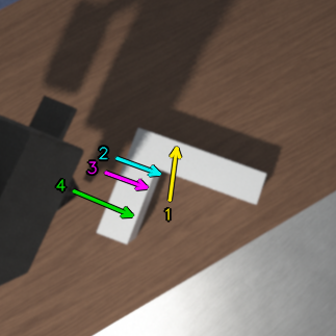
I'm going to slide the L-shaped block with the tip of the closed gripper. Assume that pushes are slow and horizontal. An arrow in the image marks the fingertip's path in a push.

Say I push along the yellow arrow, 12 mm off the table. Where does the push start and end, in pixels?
From (169, 200) to (176, 148)

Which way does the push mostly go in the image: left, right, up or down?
up

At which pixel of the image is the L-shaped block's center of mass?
(173, 178)

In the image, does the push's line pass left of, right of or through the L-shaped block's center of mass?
Through it

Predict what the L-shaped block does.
It slides along with almost no turn.
